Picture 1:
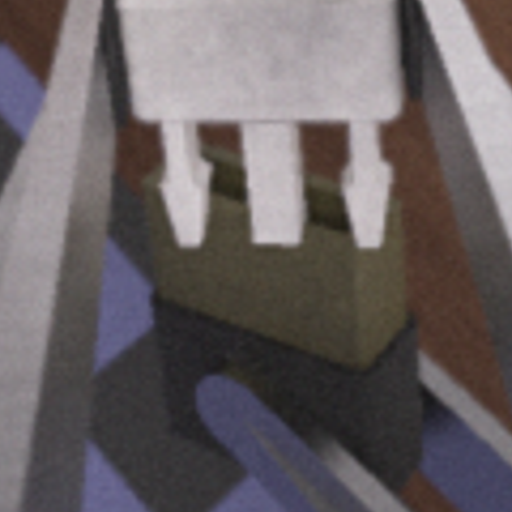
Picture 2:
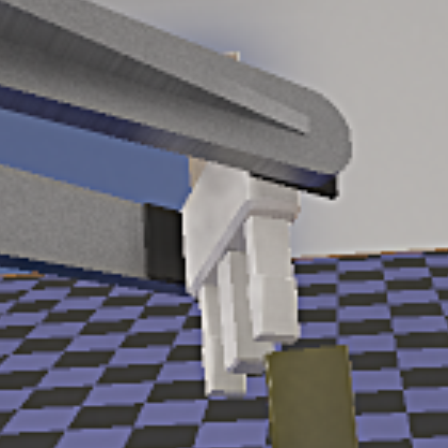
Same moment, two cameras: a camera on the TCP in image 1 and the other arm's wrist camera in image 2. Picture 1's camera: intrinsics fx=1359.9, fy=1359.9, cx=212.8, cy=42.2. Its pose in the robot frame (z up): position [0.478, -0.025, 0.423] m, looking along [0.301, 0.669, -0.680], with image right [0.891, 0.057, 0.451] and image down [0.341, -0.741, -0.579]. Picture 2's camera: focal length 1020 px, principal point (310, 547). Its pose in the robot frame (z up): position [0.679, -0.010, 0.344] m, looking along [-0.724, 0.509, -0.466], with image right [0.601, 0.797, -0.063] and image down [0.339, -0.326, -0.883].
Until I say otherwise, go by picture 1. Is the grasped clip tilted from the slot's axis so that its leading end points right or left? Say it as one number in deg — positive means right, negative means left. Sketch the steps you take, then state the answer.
Leading end at (280, 231)
30 mm back along its center line: (259, 23)
If it were straight, that would be at (259, 23)
The difference has a component of 0.0 px left
At about 8.45 px/mm, that's 0.0 / 8.45 = 0.0 mm
Its rear end leans asin(0.0 / 30) = 0° that way
So: 0
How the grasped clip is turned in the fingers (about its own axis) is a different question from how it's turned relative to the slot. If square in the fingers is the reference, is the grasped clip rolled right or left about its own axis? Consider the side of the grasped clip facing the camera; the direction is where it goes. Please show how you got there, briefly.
Across its leading end, its midline runs from (182, 230) to (381, 233)
Square in the fingers, that would run from (180, 241) to (381, 222)
So it's rolled about 11° left
So: left
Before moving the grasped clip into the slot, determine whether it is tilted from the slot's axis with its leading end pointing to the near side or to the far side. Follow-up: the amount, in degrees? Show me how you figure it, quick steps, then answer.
If it were straight, the grasped clip would be seen about 55° from end-on
It's seen about 55° from end-on
Its rear end leans 55 - 55 = 0°
So: 0 degrees
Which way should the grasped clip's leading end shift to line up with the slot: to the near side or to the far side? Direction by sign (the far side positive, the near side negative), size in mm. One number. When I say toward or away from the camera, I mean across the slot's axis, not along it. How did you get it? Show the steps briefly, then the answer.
Picture 1: leading end at (280, 231), slot at (267, 191)
Picture 2: leading end at (250, 368), slot at (309, 390)
Let g be the gap along the axis, d the offset away from picture 1's camera, and s the offset to the right in picture 1
s ≈ 1.2 mm
In picture 1 it looks -5.3 mm out along the axis: 0.83 g + 0.55 d = -5.3
In picture 2 it looks 4.3 mm out along the axis: 0.94 g - 0.2 d + 0.28 s = 4.3
Solving: g = 1.6 mm, d = -12.1 mm
So: 12.1
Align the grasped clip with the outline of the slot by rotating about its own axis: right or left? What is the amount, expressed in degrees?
left, 25 degrees
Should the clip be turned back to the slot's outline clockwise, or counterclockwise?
clockwise
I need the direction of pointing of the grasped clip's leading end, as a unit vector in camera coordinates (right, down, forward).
[0.10, 0.88, 0.45]
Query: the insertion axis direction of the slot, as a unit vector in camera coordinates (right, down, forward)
[0.10, 0.88, 0.45]
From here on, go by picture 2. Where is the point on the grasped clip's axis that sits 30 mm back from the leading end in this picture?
(235, 194)
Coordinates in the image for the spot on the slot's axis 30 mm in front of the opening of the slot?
(293, 223)
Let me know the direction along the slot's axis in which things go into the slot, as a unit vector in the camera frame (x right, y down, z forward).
[0.09, 0.98, -0.20]
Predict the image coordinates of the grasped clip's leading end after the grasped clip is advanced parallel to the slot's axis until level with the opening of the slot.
(251, 377)
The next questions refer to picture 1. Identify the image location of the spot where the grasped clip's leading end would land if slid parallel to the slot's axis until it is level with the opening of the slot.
(281, 242)
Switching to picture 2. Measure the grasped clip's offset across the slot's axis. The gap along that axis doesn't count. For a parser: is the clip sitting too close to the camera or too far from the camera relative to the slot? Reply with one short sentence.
It is too close to the camera.
